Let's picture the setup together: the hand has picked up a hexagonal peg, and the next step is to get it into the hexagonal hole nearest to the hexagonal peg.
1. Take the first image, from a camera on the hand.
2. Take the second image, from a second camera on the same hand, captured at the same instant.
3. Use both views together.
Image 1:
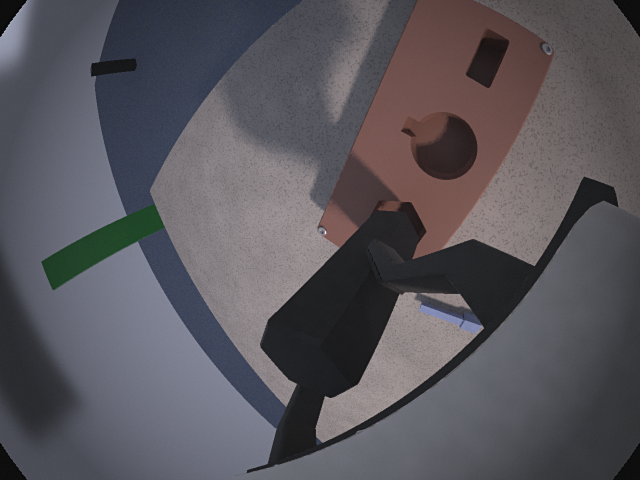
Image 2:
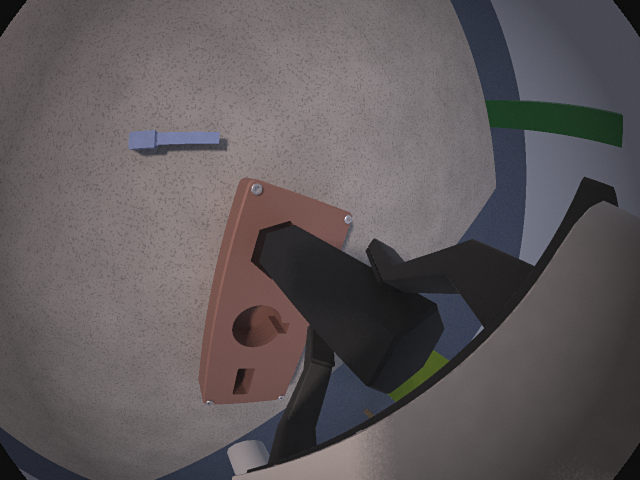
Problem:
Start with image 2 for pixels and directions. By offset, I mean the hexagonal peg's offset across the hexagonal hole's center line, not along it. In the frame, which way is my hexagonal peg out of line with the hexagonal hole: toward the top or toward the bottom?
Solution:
top
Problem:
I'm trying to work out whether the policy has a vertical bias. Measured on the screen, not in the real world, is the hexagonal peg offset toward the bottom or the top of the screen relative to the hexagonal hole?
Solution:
Top
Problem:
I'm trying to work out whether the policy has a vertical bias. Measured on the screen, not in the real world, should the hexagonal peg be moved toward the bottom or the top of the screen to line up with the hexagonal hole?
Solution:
Bottom
